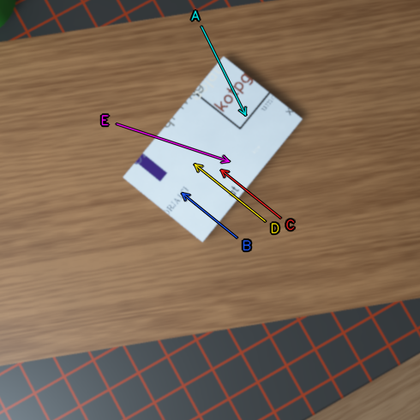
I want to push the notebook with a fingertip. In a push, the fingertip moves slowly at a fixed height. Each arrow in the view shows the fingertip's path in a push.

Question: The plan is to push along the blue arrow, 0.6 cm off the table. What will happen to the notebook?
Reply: It slides, and turns clockwise by about 25° (seen from above).
